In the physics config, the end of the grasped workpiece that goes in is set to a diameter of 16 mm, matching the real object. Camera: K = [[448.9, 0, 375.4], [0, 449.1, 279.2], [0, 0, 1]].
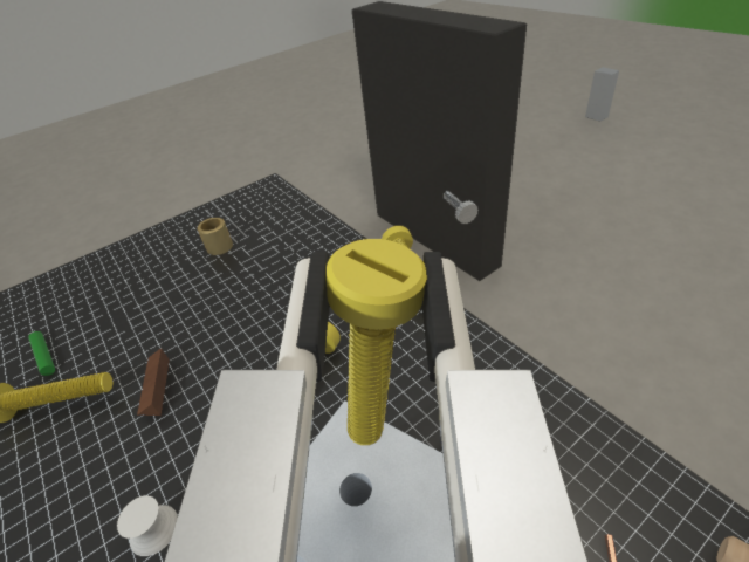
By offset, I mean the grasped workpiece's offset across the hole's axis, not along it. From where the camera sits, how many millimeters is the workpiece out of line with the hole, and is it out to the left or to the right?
11.4 mm, to the right
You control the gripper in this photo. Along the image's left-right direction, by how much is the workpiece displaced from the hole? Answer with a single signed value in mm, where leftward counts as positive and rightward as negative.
-11.4 mm
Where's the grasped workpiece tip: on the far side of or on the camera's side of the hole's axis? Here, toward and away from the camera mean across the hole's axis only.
Far side
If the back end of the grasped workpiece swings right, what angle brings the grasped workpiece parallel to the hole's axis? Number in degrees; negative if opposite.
-9
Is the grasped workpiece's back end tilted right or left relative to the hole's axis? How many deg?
Right, 9°
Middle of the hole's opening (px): (355, 489)
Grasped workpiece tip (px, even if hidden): (365, 429)
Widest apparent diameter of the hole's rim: 34 px
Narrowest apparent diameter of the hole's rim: 31 px
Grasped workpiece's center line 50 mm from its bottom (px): (370, 356)
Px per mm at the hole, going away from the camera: 2.0
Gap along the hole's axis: 44.6 mm
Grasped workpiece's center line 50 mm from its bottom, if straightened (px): (347, 358)
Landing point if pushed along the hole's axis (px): (376, 475)
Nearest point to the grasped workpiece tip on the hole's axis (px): (341, 444)
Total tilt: 9°
